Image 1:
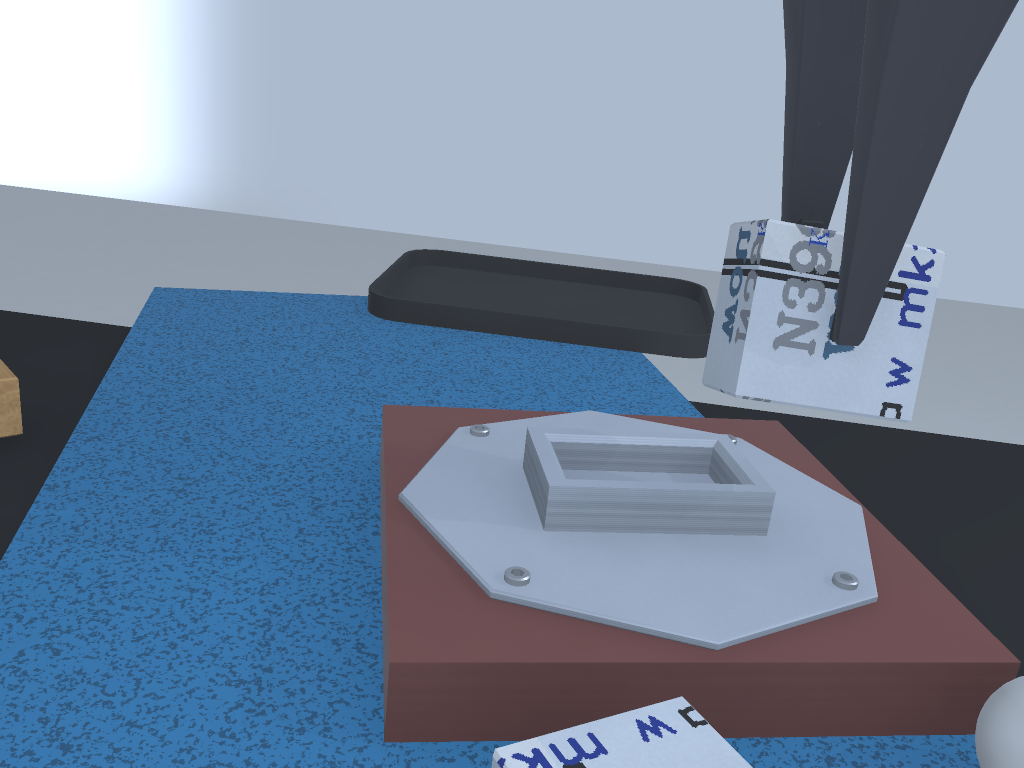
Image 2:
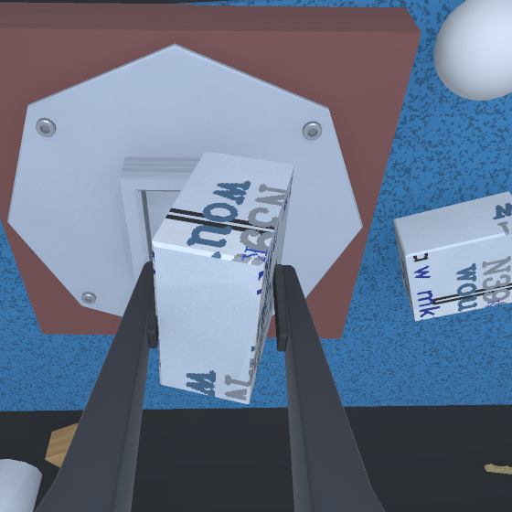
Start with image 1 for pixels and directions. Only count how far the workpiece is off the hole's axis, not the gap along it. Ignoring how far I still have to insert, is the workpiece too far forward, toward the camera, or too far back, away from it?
It's too far forward.
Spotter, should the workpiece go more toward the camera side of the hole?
No
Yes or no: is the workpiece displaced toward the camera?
Yes
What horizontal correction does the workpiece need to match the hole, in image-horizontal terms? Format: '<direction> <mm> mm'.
left 36 mm
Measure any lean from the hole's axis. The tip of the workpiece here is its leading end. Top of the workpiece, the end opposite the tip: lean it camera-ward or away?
Camera-ward
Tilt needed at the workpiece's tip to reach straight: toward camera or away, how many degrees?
Away, 14°
